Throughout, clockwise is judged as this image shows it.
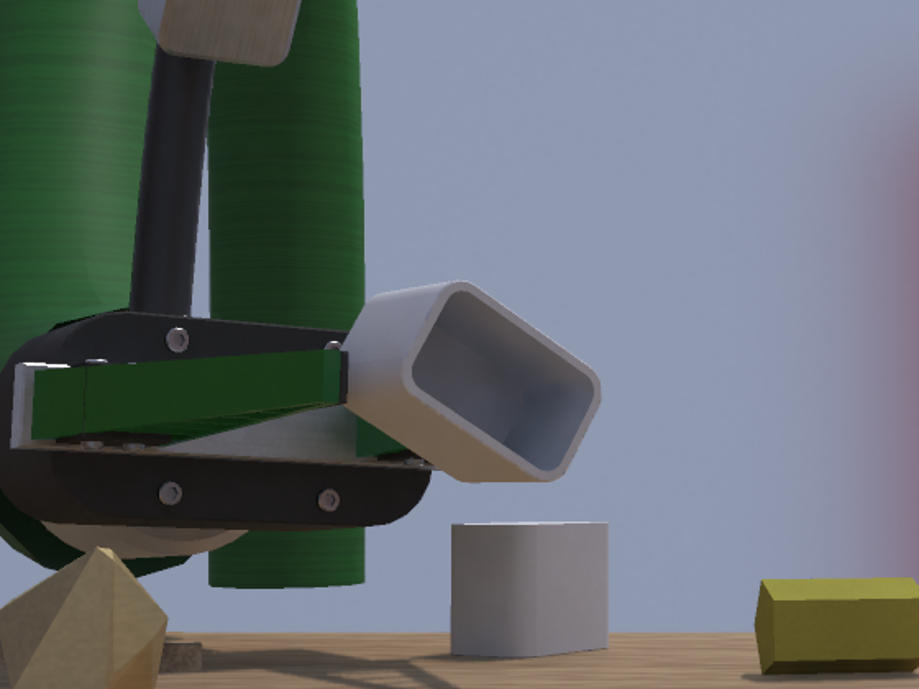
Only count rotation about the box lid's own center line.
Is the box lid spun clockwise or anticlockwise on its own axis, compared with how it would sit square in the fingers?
Clockwise

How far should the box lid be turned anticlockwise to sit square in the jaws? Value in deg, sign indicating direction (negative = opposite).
28
